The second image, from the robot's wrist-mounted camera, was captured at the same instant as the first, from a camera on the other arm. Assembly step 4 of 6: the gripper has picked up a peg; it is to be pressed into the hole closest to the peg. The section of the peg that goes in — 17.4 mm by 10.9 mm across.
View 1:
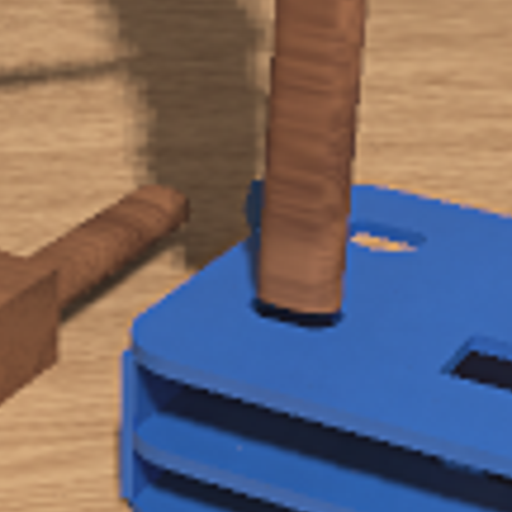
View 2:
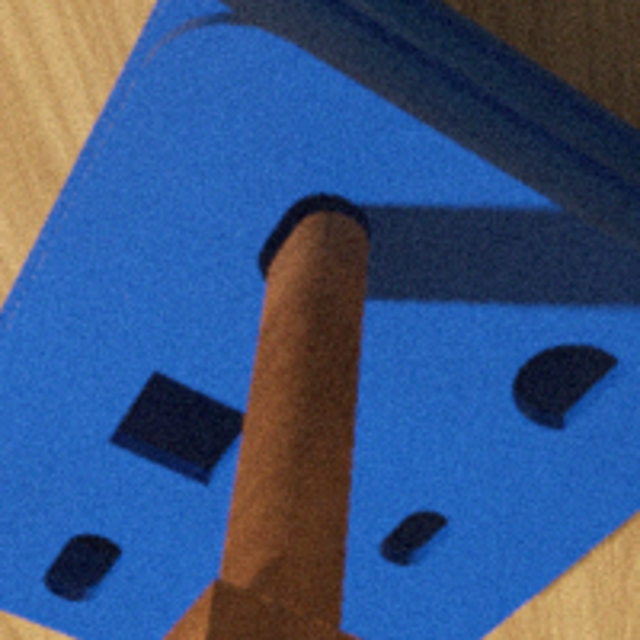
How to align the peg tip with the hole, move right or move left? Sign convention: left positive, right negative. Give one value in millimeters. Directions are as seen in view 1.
0
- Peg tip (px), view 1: (299, 300)
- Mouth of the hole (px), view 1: (296, 310)
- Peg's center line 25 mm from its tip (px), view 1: (307, 181)
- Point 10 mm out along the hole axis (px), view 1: (299, 263)
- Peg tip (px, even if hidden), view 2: (318, 259)
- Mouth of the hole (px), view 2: (313, 249)
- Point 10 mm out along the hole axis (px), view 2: (308, 292)
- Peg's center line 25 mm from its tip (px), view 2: (304, 375)
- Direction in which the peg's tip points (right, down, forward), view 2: [0.06, -0.74, 0.68]
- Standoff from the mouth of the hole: 2 mm
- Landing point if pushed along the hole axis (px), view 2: (319, 252)
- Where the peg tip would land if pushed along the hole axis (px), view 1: (298, 308)
